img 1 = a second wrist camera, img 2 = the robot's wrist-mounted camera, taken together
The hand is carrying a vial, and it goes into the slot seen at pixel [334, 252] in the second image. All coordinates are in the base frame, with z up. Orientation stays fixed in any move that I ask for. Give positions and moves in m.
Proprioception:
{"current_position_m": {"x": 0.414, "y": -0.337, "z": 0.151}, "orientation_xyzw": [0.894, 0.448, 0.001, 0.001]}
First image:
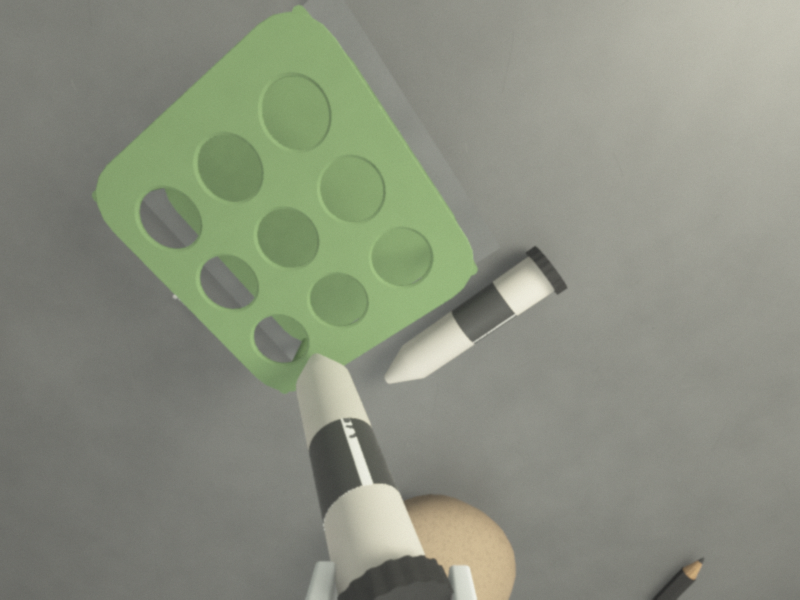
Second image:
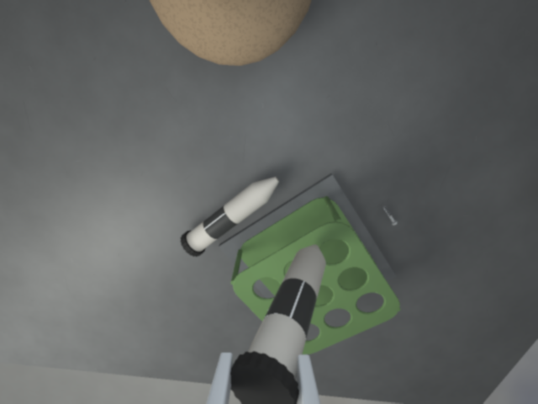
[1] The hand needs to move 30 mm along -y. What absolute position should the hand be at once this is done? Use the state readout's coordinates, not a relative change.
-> {"x": 0.414, "y": -0.367, "z": 0.151}
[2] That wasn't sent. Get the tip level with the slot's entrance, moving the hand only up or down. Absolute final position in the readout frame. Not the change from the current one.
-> {"x": 0.414, "y": -0.337, "z": 0.148}
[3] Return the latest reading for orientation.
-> [0.894, 0.448, 0.001, 0.001]
